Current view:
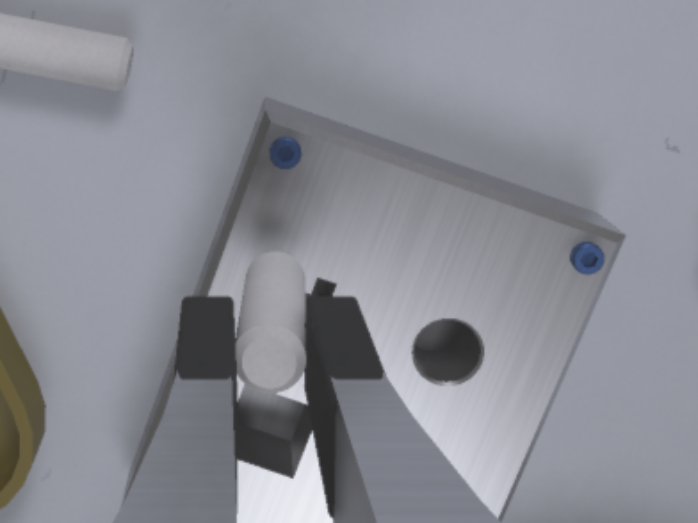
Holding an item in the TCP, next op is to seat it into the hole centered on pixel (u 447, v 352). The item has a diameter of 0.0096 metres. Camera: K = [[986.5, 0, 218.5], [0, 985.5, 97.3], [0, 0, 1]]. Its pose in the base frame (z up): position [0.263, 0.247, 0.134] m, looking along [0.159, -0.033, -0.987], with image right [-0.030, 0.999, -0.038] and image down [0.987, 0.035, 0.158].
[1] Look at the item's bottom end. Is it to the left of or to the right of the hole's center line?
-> Left

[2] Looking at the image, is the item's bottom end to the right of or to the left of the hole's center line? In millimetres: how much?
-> Left, 24.2 mm

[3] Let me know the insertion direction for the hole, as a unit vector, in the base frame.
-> [0.00, 0.00, -1.00]

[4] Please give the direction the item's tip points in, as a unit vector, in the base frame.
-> [0.00, 0.04, -1.00]

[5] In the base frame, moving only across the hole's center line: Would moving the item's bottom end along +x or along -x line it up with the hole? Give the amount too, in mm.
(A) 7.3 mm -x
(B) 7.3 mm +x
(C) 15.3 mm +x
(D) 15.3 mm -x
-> C

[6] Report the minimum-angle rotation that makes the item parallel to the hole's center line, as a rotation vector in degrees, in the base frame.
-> [-3, 0, 0]

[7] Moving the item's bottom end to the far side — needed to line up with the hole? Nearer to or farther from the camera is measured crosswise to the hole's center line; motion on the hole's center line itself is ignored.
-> Yes

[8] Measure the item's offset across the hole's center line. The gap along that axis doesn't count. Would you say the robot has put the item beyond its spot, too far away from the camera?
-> No
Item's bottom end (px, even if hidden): (275, 277)
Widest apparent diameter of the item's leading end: 44 px
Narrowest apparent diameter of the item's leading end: 41 px
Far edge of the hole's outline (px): (456, 382)
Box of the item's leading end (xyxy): [253, 256, 297, 298]
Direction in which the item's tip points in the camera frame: [0.08, -0.16, 0.98]
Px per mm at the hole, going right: 5.9
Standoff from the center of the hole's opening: 8.9 mm
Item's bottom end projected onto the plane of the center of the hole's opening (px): (274, 260)
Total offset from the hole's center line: 34.0 mm
